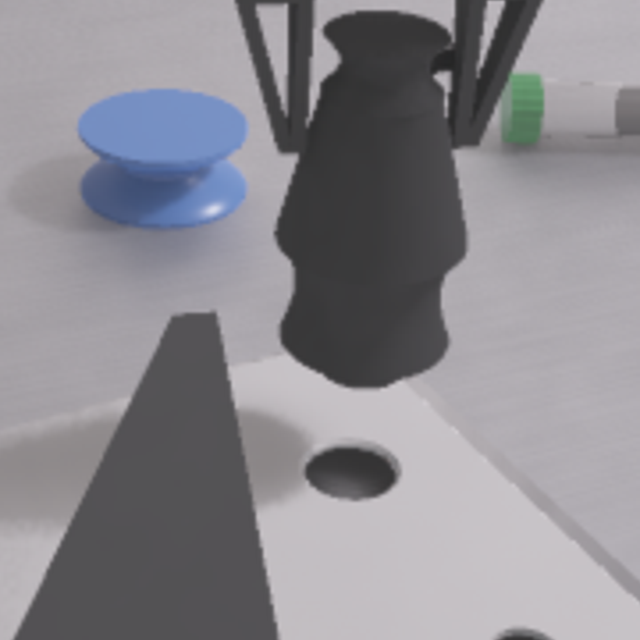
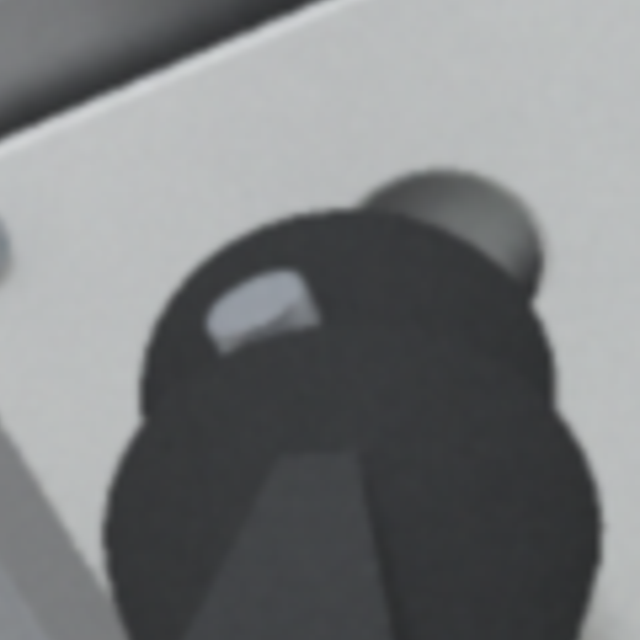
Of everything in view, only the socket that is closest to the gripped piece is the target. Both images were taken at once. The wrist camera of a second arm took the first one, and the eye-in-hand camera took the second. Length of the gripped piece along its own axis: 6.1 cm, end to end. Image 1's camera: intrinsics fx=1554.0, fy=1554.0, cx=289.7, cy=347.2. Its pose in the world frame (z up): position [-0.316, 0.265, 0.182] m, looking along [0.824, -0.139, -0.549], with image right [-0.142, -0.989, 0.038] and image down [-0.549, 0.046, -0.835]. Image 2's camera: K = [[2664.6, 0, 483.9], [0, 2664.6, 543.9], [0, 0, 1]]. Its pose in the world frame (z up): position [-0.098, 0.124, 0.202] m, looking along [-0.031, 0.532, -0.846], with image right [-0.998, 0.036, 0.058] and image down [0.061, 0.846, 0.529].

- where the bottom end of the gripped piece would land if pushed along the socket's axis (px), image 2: (344, 254)
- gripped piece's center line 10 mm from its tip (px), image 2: (350, 425)
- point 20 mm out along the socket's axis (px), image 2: (452, 397)
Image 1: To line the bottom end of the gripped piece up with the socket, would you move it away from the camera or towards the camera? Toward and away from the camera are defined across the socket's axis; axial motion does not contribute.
towards
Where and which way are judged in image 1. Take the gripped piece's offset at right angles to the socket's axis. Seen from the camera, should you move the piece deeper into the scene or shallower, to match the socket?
Shallower
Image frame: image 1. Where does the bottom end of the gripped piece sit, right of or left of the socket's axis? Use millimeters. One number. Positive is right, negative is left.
0.5
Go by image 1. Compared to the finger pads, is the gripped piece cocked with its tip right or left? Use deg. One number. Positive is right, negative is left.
0
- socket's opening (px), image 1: (350, 468)
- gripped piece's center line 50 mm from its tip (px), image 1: (381, 101)
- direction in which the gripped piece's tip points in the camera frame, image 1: [-0.04, 0.83, 0.55]
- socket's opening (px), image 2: (440, 274)
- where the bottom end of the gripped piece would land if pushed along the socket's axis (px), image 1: (355, 442)
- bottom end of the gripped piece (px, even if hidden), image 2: (348, 357)
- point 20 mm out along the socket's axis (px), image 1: (357, 375)
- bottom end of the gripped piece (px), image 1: (361, 364)
